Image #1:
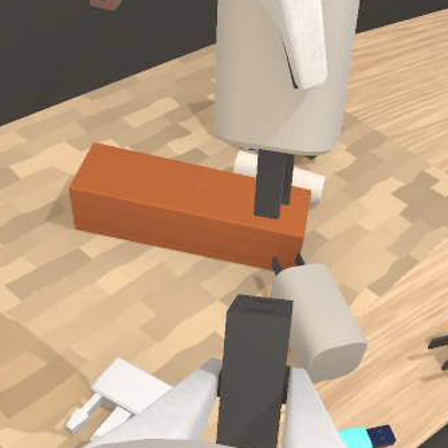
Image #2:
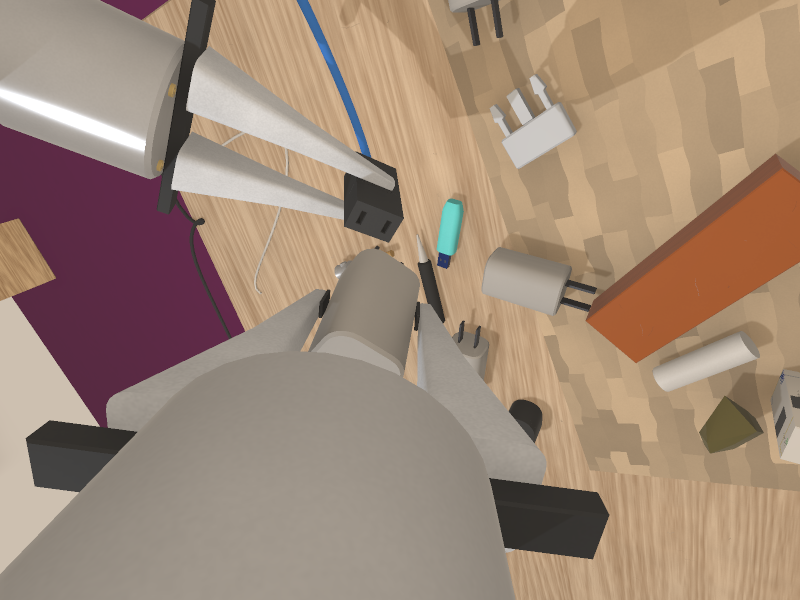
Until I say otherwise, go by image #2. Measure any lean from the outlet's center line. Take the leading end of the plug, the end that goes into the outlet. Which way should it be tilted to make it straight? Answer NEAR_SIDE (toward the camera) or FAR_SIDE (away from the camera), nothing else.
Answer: NEAR_SIDE

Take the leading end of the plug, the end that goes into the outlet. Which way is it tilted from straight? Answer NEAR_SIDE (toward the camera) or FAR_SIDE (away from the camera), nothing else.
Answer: FAR_SIDE

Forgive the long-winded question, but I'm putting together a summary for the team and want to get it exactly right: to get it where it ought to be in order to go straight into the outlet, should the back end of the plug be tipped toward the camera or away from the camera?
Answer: Away

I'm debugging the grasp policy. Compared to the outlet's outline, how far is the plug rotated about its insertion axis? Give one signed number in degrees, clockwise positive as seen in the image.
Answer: 8°

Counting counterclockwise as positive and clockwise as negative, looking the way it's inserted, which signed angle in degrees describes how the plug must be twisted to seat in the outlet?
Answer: 8°

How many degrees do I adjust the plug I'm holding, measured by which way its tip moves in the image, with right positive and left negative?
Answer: -13°

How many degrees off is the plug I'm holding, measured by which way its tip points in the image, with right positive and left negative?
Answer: 13°

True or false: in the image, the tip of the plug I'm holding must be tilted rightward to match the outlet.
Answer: False

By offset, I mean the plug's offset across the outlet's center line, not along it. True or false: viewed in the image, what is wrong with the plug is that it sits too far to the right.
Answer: True

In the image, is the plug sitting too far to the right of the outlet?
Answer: Yes

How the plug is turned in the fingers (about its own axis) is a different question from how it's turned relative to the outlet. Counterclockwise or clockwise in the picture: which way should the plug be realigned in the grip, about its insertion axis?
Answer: counterclockwise

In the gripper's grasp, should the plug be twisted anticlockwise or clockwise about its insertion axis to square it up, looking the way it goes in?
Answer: Anticlockwise

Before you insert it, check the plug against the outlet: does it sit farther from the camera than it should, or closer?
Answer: Farther

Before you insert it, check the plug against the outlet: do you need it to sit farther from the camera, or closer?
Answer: Closer
